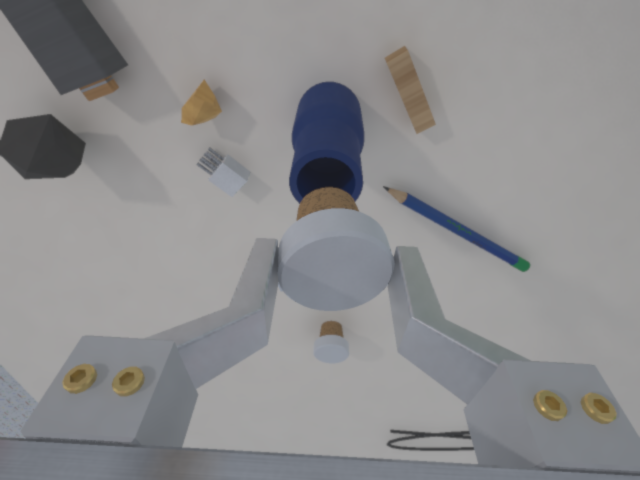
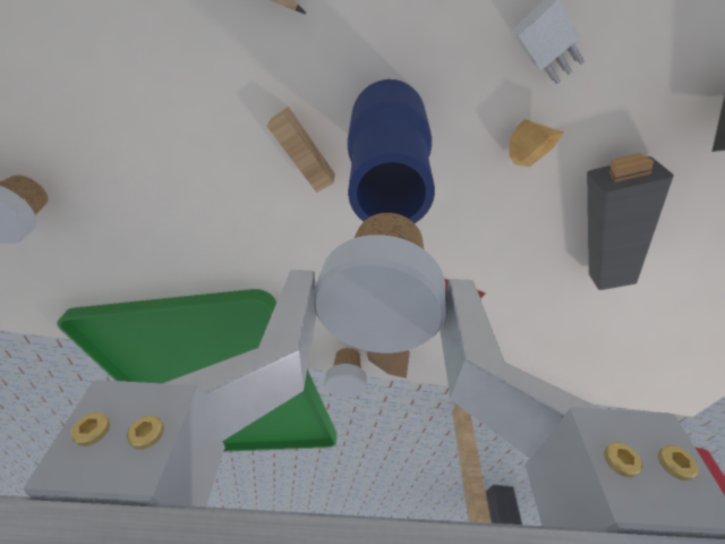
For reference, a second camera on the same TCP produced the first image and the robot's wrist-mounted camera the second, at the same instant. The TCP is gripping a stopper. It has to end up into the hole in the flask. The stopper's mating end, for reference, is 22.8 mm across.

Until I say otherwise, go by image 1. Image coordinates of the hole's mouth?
(325, 184)

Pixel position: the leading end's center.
(327, 212)

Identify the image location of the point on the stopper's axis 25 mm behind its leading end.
(335, 266)

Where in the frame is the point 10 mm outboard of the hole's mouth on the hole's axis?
(325, 198)

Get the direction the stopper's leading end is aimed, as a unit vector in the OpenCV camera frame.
[-0.07, -0.67, 0.74]

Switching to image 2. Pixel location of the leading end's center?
(389, 242)

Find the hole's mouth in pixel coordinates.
(391, 194)

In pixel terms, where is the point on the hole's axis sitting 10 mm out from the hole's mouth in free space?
(391, 210)

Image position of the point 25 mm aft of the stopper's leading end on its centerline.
(379, 301)

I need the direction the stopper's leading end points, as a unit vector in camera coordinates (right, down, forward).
[0.15, -0.65, 0.75]

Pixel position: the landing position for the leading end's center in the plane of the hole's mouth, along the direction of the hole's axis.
(388, 202)

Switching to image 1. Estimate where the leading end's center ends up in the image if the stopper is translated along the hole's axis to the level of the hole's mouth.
(328, 177)

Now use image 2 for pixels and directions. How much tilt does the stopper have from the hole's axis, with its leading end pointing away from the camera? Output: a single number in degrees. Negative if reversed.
1.0

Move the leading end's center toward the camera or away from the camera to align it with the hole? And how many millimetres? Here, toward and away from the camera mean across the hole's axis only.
toward, 3 mm

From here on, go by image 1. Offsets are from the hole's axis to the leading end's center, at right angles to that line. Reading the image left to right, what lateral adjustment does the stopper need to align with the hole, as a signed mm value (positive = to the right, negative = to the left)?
-1 mm

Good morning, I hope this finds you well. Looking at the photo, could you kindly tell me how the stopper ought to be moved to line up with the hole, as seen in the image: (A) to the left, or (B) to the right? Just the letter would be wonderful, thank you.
A
